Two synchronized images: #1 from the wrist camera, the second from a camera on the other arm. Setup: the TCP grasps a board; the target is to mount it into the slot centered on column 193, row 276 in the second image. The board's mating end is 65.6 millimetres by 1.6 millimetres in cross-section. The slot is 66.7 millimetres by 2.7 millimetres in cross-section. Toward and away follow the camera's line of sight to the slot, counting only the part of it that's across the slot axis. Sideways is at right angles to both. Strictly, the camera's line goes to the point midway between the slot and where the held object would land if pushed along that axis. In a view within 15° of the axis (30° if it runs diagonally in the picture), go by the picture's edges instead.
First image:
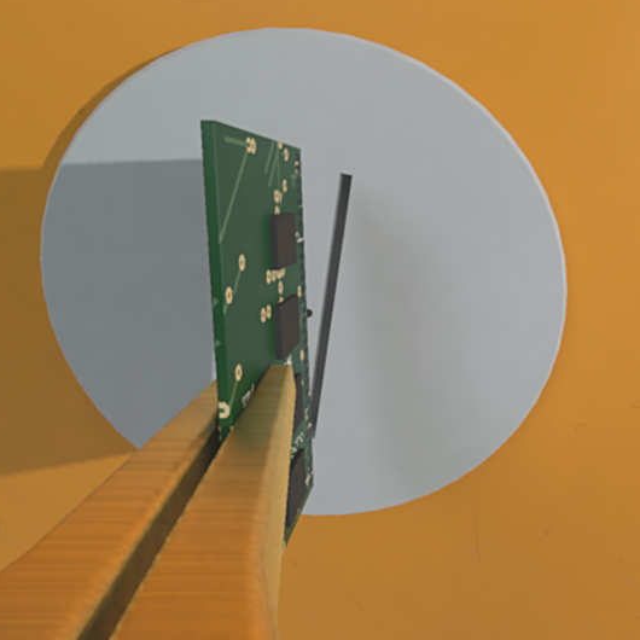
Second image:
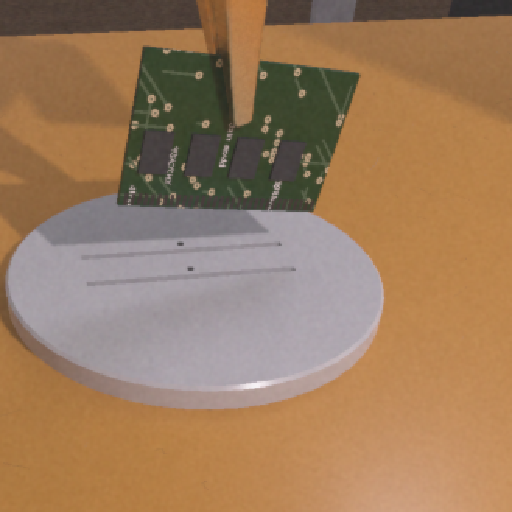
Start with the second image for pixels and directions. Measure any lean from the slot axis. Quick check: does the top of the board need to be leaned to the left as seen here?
Yes.

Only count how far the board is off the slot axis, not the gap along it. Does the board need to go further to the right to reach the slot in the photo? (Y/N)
N

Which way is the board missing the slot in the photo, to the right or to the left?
It's missing it to the right.

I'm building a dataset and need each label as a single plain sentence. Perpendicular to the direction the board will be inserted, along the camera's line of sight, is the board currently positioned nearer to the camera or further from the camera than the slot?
It is positioned further from the camera.

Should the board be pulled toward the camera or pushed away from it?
pulled

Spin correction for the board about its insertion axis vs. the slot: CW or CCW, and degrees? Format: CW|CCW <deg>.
CW 11

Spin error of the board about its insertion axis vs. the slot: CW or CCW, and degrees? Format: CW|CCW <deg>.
CCW 11

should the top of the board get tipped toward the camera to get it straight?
yes

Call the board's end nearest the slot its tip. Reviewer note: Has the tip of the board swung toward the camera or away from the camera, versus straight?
The tip has swung 4° toward the camera.
